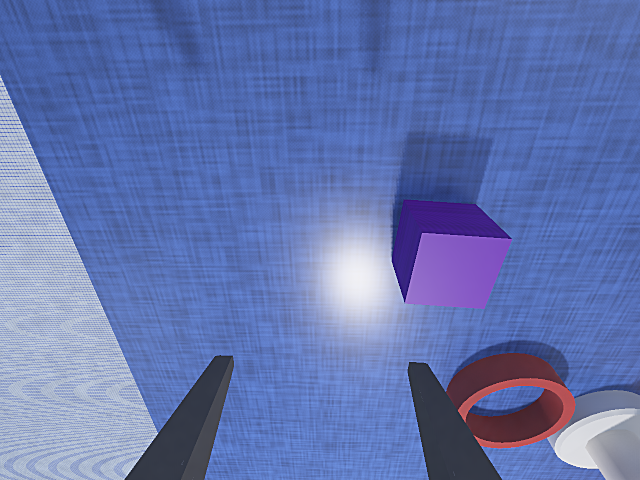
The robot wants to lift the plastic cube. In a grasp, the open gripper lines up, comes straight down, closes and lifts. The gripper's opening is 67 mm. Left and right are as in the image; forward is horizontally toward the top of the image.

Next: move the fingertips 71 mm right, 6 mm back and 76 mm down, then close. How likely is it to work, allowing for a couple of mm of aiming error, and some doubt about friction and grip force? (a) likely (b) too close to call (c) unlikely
a
